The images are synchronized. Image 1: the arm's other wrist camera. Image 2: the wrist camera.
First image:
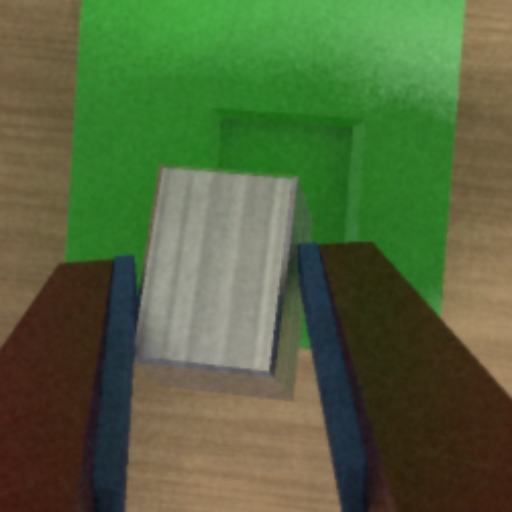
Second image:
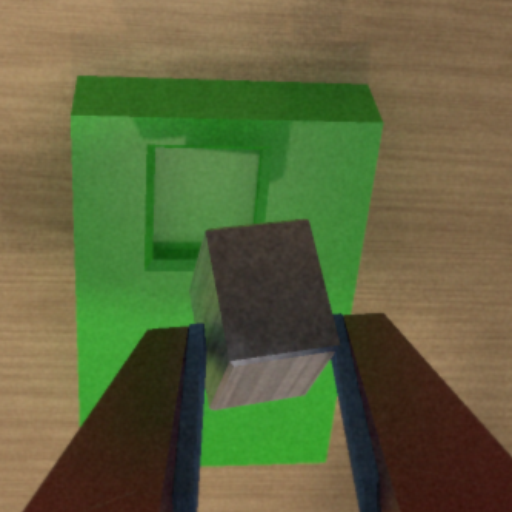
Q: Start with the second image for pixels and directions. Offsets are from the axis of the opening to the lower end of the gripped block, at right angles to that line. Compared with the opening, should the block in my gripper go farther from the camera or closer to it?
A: It should go farther from the camera.

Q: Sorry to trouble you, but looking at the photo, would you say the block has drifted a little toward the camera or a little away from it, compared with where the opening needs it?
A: toward

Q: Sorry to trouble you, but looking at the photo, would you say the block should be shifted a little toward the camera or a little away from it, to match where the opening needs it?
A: away

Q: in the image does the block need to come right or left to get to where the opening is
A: left

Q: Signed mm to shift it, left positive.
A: 5.7 mm

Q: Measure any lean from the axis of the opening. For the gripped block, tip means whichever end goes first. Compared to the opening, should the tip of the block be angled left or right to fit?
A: Right.

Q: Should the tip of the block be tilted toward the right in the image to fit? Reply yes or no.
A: yes

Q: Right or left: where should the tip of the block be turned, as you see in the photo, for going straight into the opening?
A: right

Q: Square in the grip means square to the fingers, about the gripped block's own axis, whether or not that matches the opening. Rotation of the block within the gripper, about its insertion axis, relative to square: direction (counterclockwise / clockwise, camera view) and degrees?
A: clockwise, 11.7°

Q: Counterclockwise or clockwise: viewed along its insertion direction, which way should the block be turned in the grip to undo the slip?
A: It should be turned counterclockwise in the grip.

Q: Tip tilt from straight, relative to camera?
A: 28.0° toward the camera.
